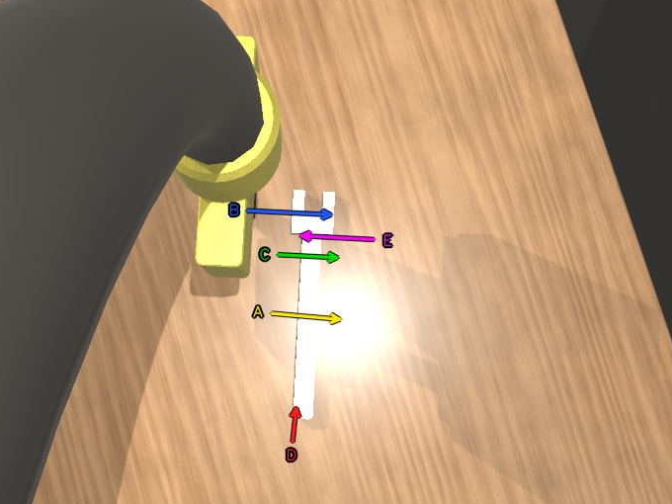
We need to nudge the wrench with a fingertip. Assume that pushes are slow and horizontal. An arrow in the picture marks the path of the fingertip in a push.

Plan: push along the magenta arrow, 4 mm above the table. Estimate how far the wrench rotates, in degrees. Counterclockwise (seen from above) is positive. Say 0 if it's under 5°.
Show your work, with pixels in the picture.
The push goes from (373, 239) to (301, 235).
In the picture, it goes mostly left.
The center of mass is at (309, 293).
The push's line passes above the center of mass.
Pushing left, above the center of mass, turns it counterclockwise.
Answer: 17
